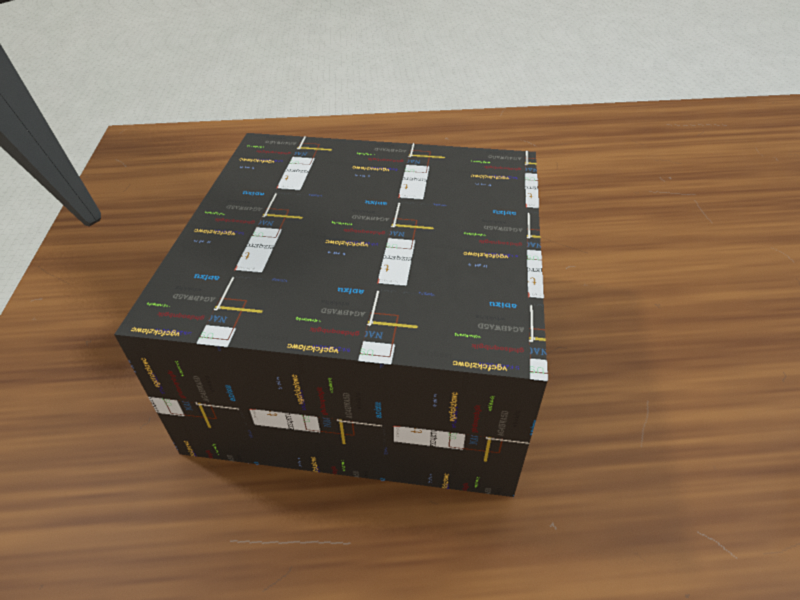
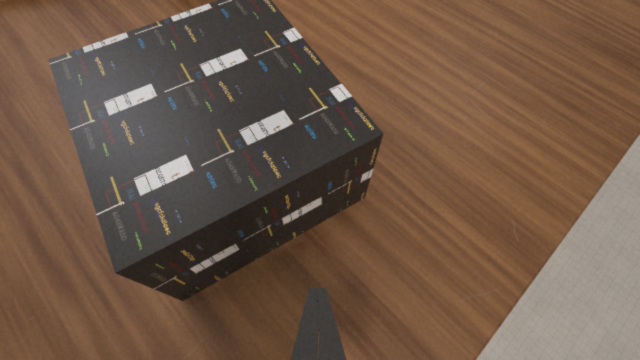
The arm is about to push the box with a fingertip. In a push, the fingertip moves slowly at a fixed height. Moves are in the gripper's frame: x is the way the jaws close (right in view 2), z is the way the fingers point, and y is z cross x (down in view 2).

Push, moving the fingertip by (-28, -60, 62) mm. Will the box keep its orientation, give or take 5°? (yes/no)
no
